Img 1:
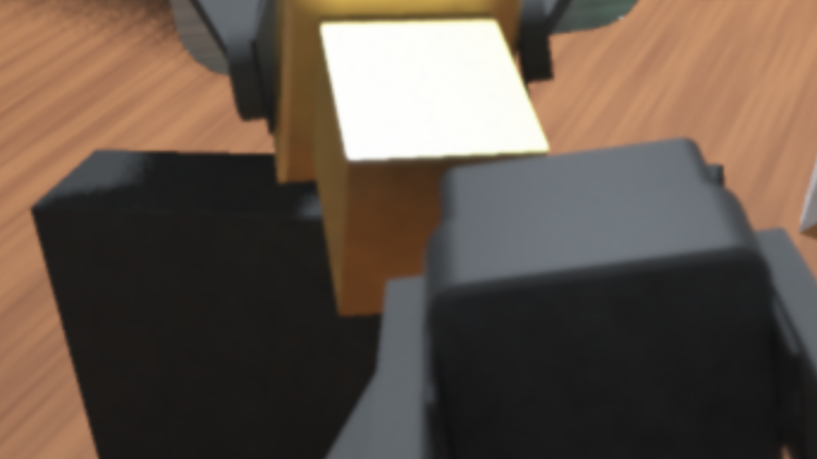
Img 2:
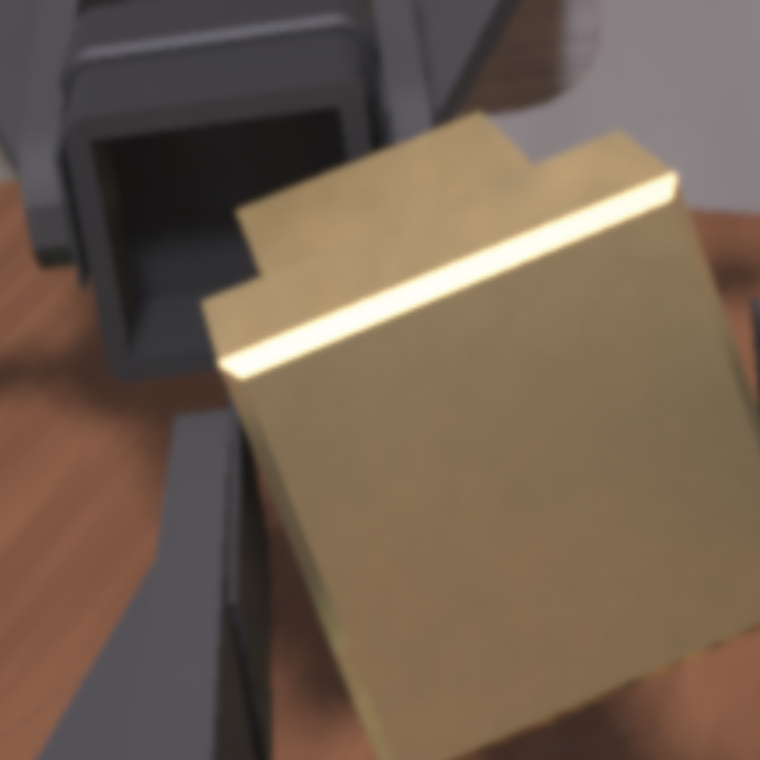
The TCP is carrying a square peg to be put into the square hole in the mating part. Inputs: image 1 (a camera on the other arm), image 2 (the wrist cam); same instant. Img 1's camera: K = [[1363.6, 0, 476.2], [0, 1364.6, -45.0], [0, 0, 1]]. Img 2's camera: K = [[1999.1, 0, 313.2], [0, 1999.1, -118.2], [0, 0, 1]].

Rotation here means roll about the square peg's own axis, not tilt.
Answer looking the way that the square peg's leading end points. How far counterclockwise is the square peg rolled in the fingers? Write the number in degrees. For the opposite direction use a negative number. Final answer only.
+12

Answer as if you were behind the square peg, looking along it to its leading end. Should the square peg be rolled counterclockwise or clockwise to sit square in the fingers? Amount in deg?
12° clockwise

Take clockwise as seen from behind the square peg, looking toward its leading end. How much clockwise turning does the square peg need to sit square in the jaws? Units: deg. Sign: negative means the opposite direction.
+12

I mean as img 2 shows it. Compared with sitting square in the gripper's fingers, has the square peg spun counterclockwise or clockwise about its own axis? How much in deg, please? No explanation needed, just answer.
12° counterclockwise

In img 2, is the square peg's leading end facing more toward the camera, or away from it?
away
